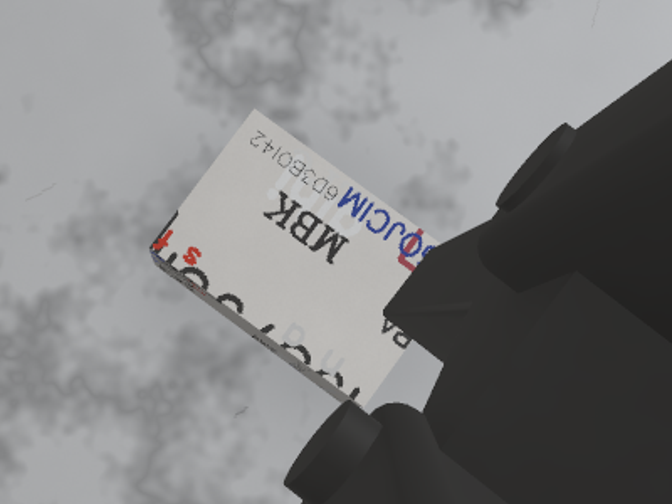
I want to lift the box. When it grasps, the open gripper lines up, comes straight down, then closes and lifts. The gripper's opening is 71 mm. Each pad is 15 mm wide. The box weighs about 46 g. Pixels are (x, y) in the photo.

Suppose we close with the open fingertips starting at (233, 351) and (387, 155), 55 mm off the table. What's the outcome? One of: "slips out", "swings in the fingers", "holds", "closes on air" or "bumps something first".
closes on air
